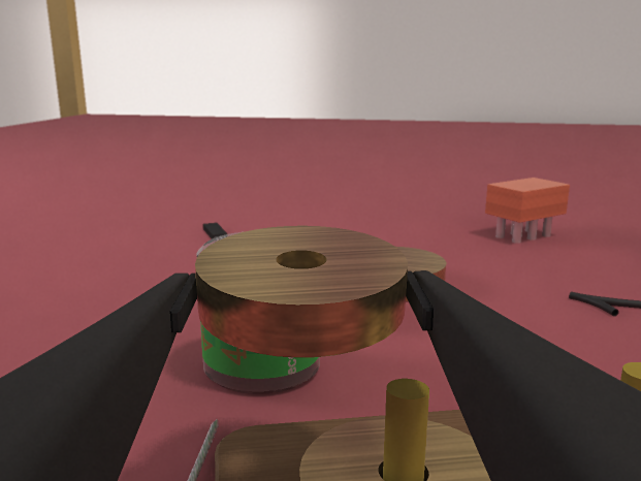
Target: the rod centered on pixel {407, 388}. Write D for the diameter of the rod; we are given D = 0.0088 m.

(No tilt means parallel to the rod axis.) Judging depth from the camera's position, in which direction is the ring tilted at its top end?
Toward the camera's position

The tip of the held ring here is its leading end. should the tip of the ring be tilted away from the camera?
no

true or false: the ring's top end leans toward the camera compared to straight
true

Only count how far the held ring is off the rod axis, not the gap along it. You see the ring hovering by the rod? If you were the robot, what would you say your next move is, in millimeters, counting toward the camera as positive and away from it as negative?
+12 mm

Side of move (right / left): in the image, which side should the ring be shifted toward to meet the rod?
Right

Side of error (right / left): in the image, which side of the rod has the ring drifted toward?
Left

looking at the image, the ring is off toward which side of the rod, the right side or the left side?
the left side
